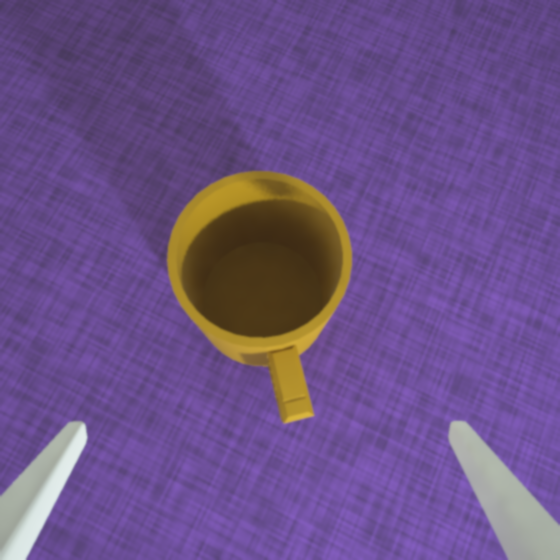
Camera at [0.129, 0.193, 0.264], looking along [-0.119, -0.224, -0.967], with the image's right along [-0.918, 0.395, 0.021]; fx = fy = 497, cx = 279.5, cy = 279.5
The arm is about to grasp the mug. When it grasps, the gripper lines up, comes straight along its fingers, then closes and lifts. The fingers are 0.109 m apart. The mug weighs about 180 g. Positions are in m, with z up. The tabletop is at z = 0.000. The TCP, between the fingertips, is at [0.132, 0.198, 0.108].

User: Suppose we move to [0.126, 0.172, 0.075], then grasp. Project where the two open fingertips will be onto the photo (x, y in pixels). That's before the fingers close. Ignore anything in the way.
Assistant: [109, 354] and [398, 354]

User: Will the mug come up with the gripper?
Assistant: No.

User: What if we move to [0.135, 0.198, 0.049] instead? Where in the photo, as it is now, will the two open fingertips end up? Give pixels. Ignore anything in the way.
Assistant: [128, 428] and [391, 428]

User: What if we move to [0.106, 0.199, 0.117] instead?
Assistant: [163, 395] and [540, 395]

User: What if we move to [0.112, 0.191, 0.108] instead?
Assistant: [142, 381] and [496, 381]
